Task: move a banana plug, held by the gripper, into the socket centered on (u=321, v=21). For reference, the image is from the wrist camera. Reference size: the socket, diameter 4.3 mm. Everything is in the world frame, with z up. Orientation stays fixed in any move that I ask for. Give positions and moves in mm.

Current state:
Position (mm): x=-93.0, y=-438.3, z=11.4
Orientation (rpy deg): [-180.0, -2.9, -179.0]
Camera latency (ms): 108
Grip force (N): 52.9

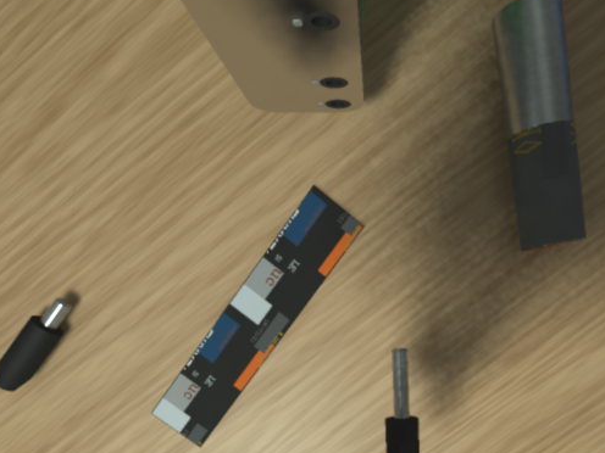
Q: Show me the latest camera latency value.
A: 108 ms

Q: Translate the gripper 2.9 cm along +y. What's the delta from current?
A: x=0.0, y=29.0, z=0.0
